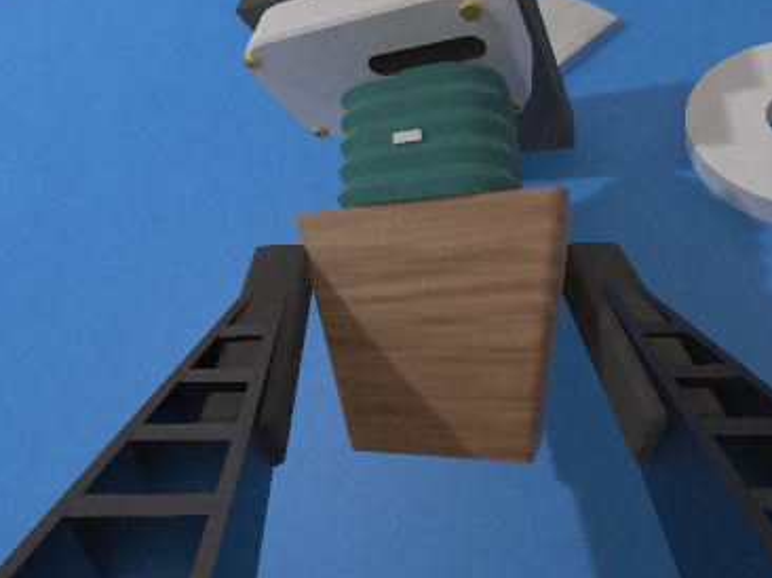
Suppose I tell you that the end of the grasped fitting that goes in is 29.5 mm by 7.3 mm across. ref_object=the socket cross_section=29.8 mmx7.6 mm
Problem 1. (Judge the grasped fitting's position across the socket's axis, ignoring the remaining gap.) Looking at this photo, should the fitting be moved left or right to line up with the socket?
It should be moved left.
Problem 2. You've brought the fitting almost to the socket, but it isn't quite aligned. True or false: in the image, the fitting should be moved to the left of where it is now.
True
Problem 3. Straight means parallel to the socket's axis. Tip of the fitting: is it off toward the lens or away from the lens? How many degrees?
Toward the lens, 10°
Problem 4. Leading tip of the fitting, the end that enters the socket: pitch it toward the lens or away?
Away
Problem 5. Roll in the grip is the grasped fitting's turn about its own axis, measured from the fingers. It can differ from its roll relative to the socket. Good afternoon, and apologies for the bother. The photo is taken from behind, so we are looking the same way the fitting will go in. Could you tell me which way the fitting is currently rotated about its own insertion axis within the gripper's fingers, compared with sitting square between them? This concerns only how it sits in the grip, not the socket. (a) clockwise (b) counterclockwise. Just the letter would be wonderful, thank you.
b
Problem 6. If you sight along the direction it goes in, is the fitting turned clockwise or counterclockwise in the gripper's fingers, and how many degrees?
Counterclockwise, 22 degrees
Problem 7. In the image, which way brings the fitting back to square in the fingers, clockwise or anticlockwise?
clockwise
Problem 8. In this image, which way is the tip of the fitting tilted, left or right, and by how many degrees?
Left, 12 degrees
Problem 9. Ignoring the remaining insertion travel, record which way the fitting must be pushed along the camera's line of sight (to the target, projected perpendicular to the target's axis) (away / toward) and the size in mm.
Toward, 3 mm
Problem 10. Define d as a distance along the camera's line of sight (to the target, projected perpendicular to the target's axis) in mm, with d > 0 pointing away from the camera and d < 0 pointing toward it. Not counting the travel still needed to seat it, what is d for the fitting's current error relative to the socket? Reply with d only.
3
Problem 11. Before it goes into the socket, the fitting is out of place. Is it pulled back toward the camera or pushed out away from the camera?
Pushed out
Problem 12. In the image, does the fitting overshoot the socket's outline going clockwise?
Yes.
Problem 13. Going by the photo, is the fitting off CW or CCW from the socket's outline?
It's off 7° CW.
